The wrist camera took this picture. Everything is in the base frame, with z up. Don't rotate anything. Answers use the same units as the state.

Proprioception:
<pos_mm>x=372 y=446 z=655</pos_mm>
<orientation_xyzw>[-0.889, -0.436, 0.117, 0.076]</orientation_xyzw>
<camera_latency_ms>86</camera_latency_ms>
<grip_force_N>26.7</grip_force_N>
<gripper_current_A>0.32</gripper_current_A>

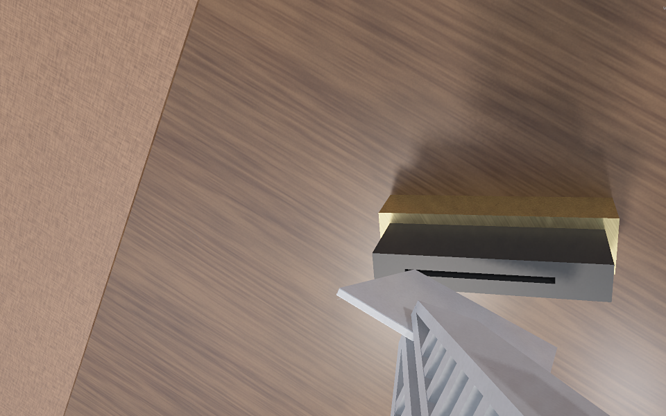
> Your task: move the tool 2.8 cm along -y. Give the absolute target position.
x=372 y=418 z=655
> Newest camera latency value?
86 ms
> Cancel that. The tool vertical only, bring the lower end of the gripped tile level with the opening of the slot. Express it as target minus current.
x=0 y=0 z=-16
